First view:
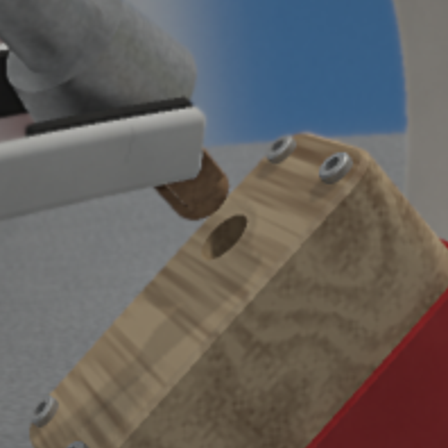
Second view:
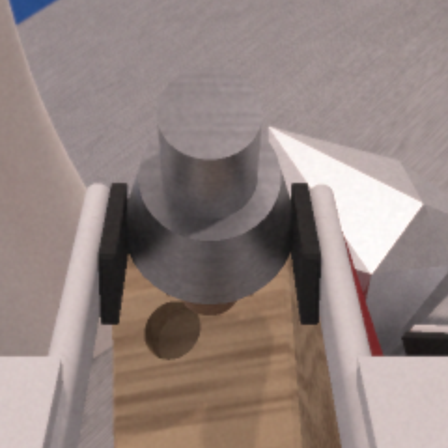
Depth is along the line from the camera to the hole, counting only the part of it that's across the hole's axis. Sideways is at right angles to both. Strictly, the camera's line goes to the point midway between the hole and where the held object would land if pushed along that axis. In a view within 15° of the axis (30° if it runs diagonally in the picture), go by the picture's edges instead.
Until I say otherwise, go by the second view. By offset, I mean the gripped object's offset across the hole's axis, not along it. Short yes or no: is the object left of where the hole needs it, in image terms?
No
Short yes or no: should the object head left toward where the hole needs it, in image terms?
Yes
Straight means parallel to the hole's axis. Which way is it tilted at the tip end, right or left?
left
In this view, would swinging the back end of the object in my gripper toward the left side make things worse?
No
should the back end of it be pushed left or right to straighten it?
left
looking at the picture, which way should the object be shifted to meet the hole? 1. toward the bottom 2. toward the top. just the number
1
